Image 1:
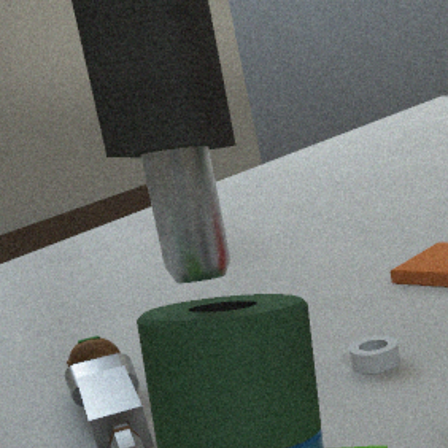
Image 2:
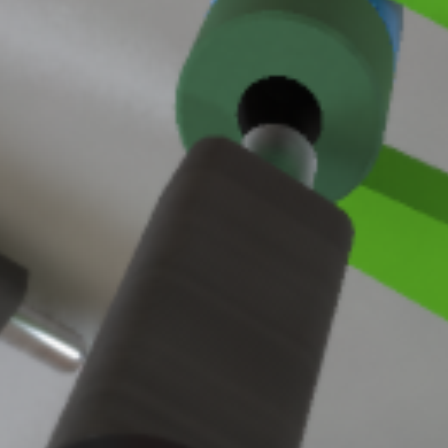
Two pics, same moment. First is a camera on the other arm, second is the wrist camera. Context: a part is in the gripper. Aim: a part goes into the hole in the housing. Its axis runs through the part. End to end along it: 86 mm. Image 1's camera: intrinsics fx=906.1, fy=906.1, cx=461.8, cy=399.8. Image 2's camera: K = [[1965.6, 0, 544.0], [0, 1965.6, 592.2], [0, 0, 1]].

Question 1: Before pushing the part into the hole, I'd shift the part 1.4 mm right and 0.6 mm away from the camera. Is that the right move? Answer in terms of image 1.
Not yet. Swing the part's tail end 4° right, pivoting on its leading end. Then make that move, and push it straight in.
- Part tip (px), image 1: (201, 278)
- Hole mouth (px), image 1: (223, 306)
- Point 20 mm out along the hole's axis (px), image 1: (188, 50)
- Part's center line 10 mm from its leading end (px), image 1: (175, 152)
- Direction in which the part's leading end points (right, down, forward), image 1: [0.13, 0.96, 0.25]
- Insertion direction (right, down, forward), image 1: [0.07, 0.96, 0.26]
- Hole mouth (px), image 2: (279, 117)
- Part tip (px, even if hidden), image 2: (279, 154)
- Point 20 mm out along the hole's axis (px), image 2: (242, 239)
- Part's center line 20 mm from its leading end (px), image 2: (228, 298)
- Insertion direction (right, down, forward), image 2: [-0.01, -0.55, 0.84]
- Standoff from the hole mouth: 2.5 mm
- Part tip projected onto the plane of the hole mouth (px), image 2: (283, 140)
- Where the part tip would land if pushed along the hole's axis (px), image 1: (205, 309)
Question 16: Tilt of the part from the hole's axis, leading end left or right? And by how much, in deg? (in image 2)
Right, 1°
